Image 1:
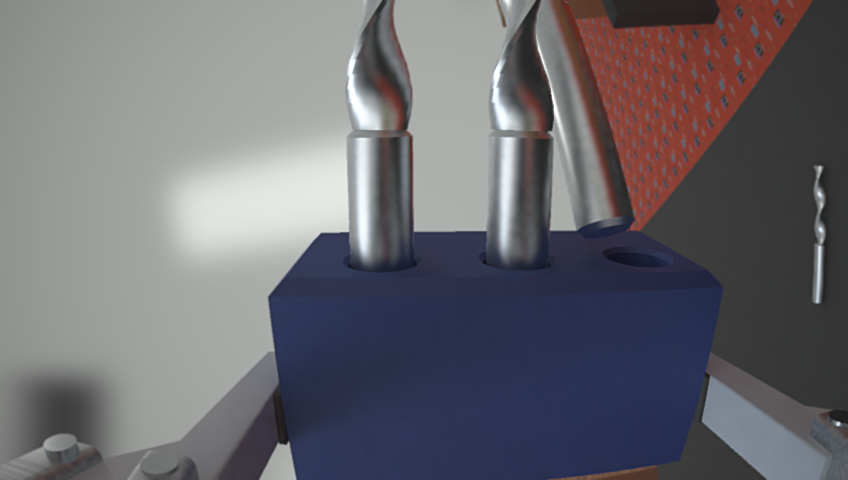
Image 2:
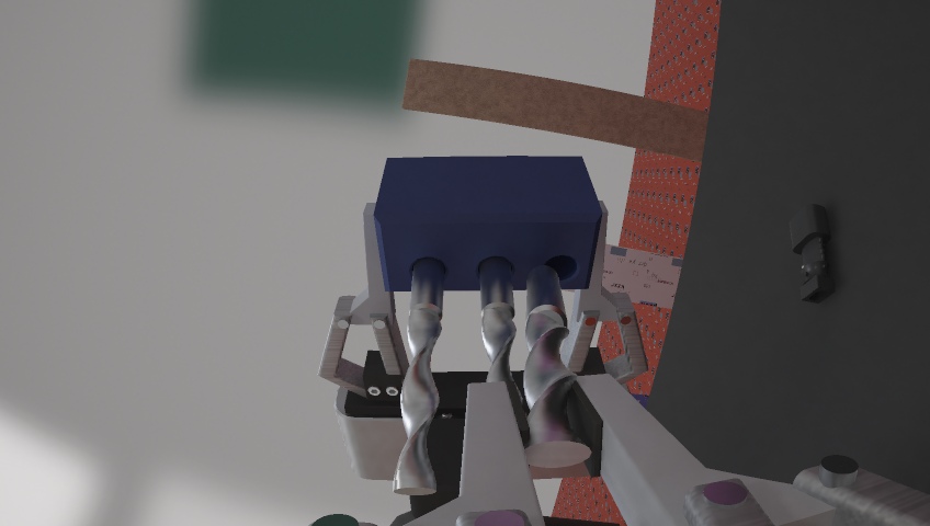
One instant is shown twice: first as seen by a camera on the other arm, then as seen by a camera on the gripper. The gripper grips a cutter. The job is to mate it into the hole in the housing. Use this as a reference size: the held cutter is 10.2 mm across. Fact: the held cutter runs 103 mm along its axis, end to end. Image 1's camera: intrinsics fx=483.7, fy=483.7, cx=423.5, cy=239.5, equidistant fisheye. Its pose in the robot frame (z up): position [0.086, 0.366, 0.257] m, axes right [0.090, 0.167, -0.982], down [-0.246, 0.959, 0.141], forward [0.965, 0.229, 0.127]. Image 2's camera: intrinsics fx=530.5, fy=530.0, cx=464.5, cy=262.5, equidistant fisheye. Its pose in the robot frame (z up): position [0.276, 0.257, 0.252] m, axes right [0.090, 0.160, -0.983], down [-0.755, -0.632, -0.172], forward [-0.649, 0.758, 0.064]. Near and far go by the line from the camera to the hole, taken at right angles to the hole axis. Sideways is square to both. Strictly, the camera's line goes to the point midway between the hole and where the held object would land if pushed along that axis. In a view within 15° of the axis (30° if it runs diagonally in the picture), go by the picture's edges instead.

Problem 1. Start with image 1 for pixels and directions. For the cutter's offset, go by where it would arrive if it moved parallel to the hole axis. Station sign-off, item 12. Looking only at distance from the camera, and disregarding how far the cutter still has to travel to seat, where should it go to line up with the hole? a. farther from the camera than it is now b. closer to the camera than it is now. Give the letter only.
a
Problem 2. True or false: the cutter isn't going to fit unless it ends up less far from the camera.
False
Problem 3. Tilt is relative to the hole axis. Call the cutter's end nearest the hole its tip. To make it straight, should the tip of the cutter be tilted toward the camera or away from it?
The tip should be tilted 24° away from the camera.
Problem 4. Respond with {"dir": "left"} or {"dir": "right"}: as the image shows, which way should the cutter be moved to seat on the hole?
{"dir": "right"}
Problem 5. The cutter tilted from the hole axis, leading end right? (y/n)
yes
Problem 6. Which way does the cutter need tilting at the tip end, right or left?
Left
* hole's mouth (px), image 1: [638, 256]
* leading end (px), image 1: [607, 231]
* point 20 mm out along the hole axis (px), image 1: [647, 139]
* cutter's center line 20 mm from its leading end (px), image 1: [580, 124]
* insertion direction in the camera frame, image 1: [0.00, 0.97, 0.25]
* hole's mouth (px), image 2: [560, 270]
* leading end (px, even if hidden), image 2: [542, 279]
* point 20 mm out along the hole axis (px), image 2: [569, 313]
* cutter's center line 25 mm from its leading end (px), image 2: [544, 301]
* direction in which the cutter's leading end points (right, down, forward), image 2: [0.12, -0.21, 0.97]
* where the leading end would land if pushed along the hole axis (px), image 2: [541, 270]
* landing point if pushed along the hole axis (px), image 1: [604, 257]
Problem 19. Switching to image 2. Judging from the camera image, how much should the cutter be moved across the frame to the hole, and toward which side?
6.4 mm toward the right
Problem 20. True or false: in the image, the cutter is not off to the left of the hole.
False
